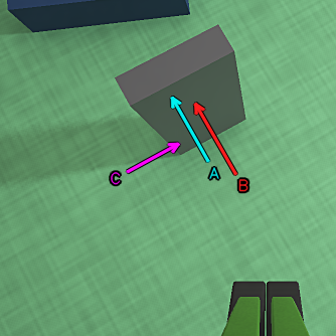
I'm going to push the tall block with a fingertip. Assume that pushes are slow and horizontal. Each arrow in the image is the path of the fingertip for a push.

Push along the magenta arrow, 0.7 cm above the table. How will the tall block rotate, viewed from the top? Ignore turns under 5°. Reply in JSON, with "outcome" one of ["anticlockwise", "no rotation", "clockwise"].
{"outcome": "no rotation"}
